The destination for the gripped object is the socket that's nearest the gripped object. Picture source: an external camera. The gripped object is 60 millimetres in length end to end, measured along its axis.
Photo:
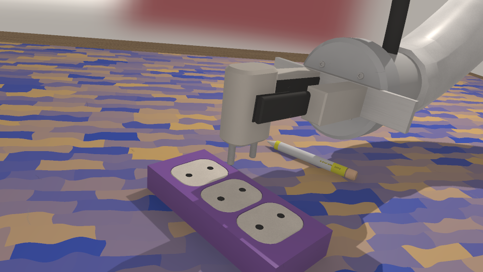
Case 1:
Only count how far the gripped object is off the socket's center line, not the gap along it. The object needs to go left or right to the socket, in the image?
Left

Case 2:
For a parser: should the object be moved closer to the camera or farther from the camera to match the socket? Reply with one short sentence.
It should be moved closer to the camera.

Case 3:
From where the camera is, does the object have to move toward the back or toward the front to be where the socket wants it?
front
